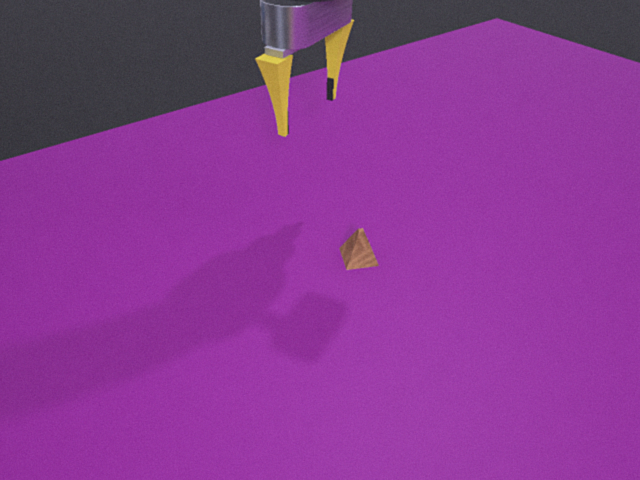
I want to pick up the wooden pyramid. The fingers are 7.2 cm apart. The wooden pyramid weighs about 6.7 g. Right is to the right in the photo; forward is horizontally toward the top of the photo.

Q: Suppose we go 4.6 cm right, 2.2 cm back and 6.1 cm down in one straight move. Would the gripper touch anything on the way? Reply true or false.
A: false
